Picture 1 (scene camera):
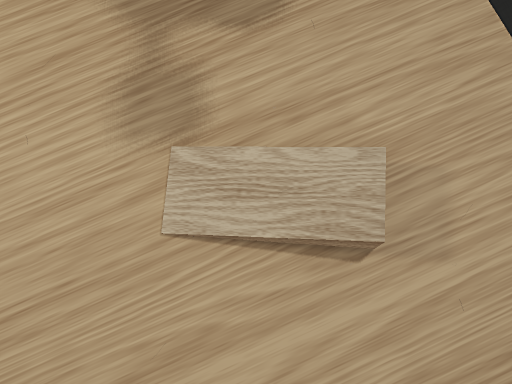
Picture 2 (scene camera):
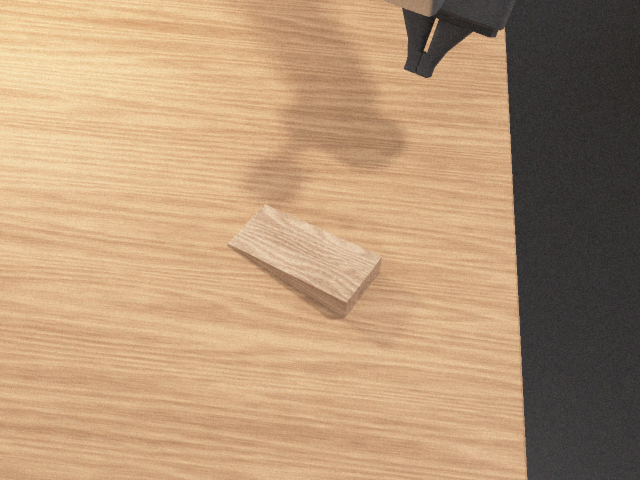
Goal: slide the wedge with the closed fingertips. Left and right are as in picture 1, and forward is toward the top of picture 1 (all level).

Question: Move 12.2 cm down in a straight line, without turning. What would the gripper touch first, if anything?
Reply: The table
